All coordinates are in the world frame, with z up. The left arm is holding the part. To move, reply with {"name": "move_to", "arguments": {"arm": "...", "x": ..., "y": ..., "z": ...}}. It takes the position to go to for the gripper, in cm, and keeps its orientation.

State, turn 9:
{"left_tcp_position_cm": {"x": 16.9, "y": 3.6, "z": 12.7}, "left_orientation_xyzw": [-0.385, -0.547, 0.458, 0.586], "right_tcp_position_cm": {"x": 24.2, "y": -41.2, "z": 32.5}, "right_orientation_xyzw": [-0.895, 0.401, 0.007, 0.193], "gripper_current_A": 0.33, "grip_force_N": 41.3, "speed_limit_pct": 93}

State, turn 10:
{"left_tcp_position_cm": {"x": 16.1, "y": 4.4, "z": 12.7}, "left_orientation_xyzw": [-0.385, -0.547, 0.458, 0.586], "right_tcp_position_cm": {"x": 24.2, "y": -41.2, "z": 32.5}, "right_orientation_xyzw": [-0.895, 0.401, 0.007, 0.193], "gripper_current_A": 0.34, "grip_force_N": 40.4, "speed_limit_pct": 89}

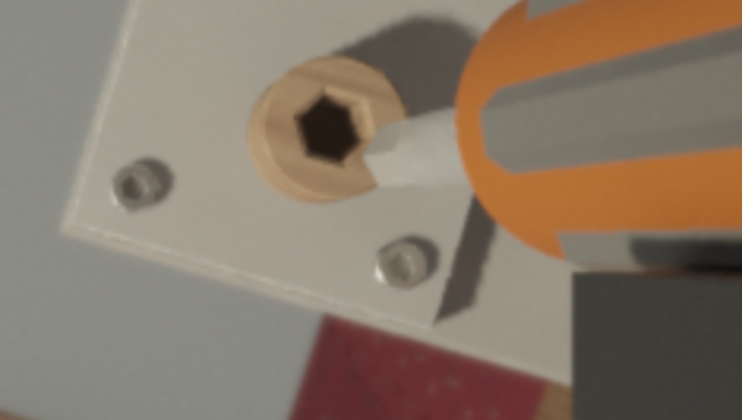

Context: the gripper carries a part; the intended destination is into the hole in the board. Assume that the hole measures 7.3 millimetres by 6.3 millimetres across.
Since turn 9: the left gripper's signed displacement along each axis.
{"x": -0.8, "y": 0.8, "z": 0.0}
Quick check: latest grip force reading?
40.4 N
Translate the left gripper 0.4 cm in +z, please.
{"name": "move_to", "arguments": {"arm": "left", "x": 16.1, "y": 4.4, "z": 13.1}}
